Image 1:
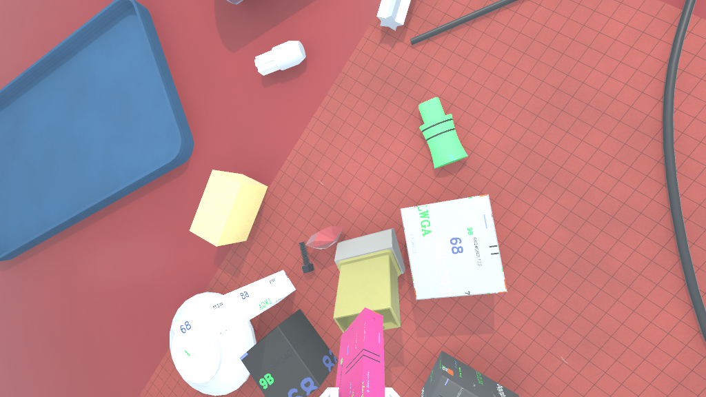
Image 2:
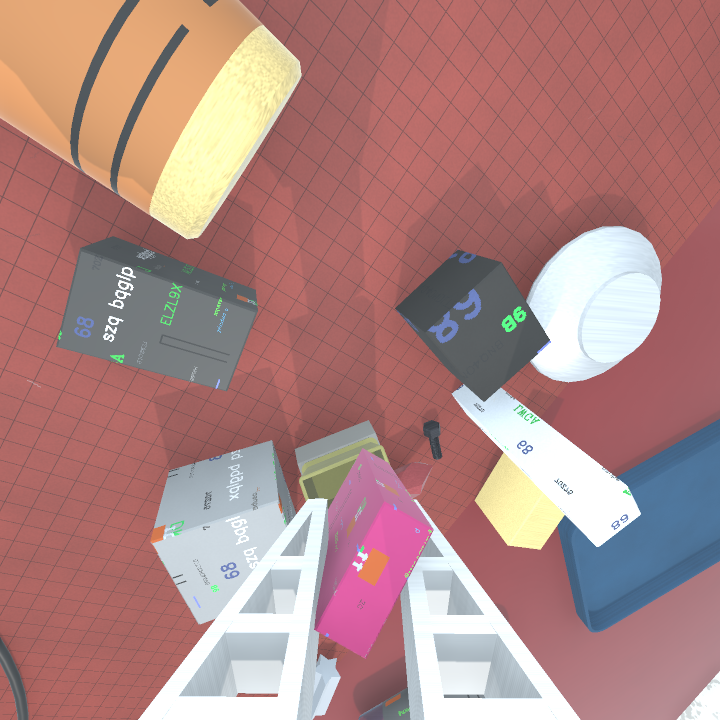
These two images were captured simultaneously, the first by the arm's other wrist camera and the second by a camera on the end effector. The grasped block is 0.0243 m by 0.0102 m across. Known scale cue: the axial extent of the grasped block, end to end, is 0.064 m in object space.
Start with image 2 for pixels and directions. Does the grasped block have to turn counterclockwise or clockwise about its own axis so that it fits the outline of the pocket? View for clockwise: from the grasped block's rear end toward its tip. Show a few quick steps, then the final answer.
Across its tip, its midline runs from (344, 479) to (370, 494)
Matched to the pocket, that would run from (352, 472) to (363, 501)
So it's rolled about 39° counterclockwise
Final answer: clockwise
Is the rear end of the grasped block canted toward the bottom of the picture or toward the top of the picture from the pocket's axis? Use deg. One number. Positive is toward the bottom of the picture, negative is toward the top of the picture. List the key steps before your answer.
Tip at (357, 487)
50 mm back along its center line: (369, 546)
If it were straight, that would be at (371, 521)
The difference has a component of 25.0 px toward the bottom of the picture
At about 5.07 px/mm, that's 25.0 / 5.07 = 4.9 mm
Its rear end leans asin(4.9 / 50) = 6° that way, so its tip points toward the top of the picture
Final answer: 6
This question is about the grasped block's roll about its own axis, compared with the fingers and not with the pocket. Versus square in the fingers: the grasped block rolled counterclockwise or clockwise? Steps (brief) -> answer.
Across its tip, its midline runs from (344, 479) to (370, 494)
Square in the fingers, that would run from (342, 487) to (372, 487)
So it's rolled about 29° clockwise
Final answer: clockwise
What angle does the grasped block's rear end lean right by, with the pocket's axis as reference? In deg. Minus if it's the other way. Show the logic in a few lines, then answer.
Tip at (357, 487)
50 mm back along its center line: (369, 546)
If it were straight, that would be at (371, 521)
The difference has a component of 2.7 px left
At about 4.74 px/mm, that's 2.7 / 4.74 = 0.6 mm
Its rear end leans asin(0.6 / 50) = 1° that way, so its tip points right
Final answer: -1
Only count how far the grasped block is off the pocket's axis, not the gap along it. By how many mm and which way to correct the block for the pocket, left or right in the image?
2.7 mm left
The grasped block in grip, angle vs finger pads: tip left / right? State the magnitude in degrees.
left, 4°
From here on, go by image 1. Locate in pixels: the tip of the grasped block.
(361, 325)
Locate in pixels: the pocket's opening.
(366, 322)
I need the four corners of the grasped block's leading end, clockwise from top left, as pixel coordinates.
(364, 306), (382, 315), (358, 342), (341, 335)
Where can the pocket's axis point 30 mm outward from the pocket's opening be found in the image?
(364, 383)
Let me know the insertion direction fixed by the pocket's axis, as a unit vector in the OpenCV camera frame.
[0.07, -0.55, 0.84]
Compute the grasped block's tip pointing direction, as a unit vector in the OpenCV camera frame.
[0.06, -0.46, 0.89]
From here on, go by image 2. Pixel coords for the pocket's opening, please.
(349, 485)
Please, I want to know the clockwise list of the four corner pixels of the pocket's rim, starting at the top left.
(302, 480), (380, 448), (396, 489), (317, 523)
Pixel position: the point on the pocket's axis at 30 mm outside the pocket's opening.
(354, 501)
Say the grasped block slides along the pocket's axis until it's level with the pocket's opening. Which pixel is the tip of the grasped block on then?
(357, 486)
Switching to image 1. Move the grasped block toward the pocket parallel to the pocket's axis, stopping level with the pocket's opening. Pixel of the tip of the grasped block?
(361, 321)
